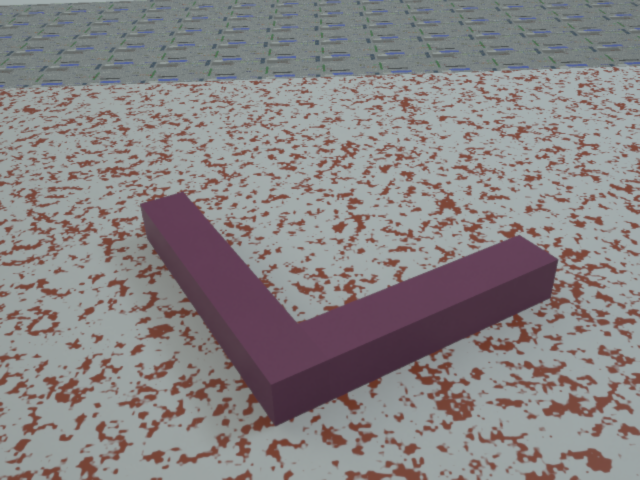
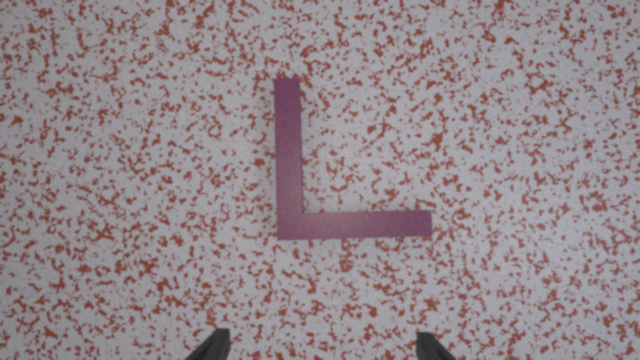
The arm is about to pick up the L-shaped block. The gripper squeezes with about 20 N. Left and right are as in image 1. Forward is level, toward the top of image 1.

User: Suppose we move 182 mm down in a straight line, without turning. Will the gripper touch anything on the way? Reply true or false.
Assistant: true
